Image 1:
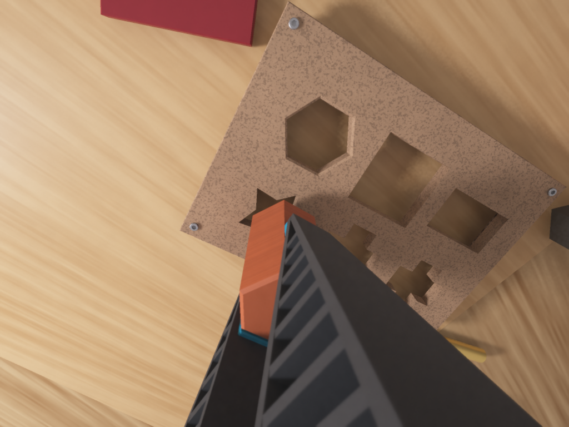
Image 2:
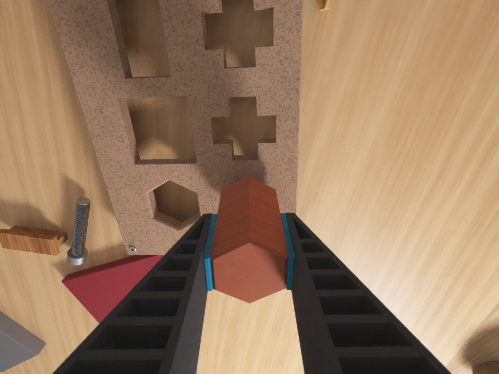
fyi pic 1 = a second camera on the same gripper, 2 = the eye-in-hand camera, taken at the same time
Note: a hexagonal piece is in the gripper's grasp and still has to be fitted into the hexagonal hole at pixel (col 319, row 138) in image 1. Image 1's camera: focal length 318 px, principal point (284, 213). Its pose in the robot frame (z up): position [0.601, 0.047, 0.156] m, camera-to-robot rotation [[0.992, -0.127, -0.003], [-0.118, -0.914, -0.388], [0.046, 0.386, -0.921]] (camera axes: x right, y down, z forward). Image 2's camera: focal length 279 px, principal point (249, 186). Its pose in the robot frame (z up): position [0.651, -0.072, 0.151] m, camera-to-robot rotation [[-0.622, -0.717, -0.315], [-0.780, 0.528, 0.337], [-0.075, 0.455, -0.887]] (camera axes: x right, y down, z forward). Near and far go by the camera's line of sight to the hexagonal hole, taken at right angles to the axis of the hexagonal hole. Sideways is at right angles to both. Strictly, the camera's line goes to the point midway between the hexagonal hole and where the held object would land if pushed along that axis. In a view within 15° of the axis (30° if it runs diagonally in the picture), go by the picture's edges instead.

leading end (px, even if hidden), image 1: (283, 230)
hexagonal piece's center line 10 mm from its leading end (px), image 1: (283, 241)
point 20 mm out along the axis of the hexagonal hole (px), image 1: (327, 147)
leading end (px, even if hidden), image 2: (248, 202)
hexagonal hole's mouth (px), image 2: (173, 206)
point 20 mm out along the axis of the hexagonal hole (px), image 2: (161, 226)
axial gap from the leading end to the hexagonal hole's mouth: 0.0058 m
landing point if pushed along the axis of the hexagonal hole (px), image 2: (249, 196)
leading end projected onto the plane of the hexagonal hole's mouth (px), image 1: (282, 224)
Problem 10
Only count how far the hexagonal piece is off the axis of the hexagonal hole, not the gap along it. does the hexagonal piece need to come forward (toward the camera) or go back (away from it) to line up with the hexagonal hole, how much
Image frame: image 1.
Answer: forward, 34.3 mm
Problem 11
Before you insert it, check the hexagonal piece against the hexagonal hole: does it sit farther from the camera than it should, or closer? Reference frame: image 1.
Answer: Farther
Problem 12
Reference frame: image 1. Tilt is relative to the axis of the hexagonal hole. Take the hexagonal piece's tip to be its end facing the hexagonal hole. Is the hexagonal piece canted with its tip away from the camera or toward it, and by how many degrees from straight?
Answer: Tip toward the camera, 3°
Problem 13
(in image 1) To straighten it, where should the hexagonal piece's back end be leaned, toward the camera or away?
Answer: It should be leaned toward the camera.
